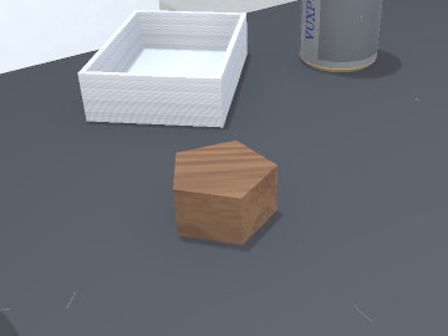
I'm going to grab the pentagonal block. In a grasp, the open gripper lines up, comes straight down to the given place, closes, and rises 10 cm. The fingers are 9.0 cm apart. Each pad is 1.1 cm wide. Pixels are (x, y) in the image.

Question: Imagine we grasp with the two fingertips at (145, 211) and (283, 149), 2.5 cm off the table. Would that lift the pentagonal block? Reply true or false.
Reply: true
